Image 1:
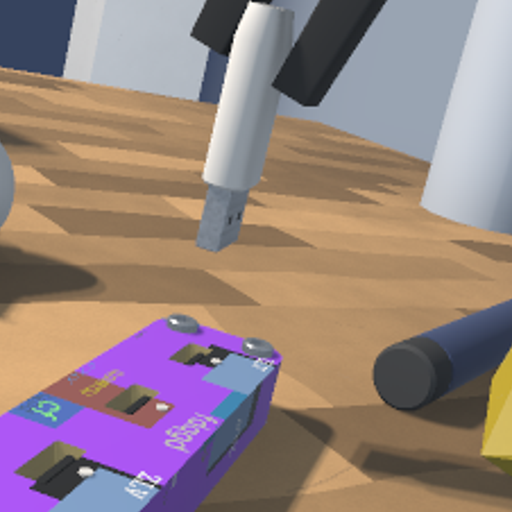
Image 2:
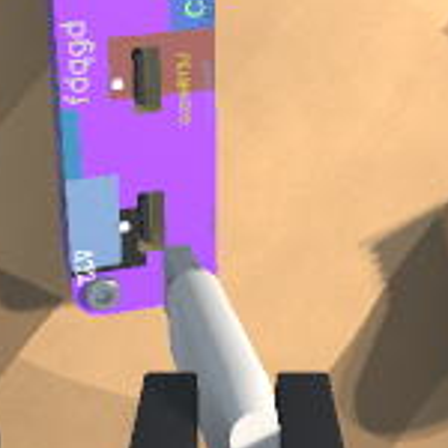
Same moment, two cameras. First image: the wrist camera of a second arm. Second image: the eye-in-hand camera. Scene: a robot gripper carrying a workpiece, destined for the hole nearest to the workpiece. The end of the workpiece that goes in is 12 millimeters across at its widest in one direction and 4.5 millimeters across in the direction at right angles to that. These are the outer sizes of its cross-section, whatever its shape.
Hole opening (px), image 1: (190, 354)
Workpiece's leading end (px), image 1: (216, 243)
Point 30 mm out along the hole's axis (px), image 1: (224, 206)
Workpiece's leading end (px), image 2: (176, 276)
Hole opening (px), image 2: (151, 222)
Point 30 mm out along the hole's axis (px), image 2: (191, 311)
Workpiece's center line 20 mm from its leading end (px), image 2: (206, 344)
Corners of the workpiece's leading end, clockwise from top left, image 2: (161, 246), (189, 242), (191, 306), (164, 311)
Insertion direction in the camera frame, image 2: [-0.29, -0.32, 0.90]
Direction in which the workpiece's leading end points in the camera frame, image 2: [-0.27, -0.28, 0.92]
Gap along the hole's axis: 23.3 mm
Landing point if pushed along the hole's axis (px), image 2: (147, 210)
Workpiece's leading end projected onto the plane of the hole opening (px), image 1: (189, 358)
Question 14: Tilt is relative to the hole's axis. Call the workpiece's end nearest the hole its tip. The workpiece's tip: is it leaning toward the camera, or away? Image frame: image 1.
away
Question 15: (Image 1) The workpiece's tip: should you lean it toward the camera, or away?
toward
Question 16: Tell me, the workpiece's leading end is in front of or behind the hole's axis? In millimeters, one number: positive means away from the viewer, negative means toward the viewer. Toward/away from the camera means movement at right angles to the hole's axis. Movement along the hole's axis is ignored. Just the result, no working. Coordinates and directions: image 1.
-2.6
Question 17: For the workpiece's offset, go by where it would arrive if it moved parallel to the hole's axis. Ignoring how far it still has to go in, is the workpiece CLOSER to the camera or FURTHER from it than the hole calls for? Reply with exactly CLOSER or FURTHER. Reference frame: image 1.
CLOSER
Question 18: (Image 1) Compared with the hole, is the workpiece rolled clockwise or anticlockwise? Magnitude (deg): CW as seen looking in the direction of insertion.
0°
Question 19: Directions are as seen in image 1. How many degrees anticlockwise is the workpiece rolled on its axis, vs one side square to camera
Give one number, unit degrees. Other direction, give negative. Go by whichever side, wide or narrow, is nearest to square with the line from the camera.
-16
